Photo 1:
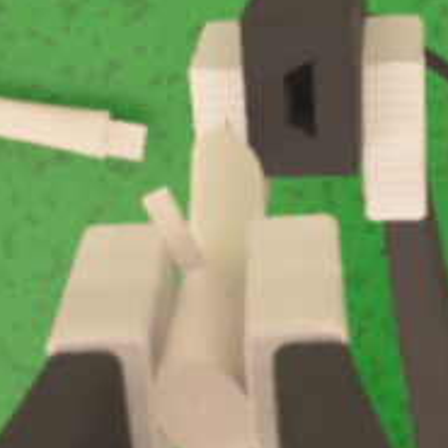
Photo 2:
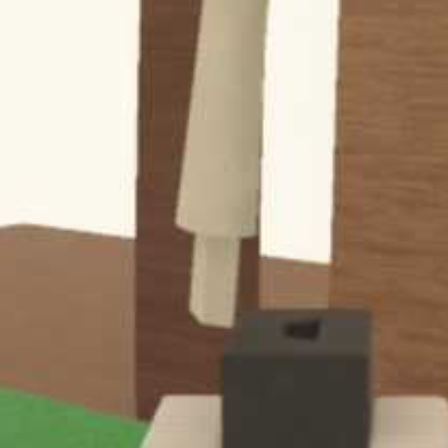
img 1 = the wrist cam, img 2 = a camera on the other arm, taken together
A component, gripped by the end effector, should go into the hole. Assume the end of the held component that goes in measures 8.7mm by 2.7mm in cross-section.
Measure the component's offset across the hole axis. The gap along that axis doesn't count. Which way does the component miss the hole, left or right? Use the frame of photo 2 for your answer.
left
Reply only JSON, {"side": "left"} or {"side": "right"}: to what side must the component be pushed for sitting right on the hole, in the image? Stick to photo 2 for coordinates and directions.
{"side": "right"}
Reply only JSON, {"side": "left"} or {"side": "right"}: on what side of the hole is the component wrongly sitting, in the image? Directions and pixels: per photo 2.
{"side": "left"}
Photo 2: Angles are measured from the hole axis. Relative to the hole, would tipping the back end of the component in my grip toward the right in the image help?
No
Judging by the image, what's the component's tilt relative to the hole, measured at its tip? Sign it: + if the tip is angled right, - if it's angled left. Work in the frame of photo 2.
-6°
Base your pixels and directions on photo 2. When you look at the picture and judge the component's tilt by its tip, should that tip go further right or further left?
The tip should go further right.
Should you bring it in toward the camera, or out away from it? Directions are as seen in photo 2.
Out away from it
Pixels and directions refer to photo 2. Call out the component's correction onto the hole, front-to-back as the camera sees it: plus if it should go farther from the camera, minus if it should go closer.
+4 mm
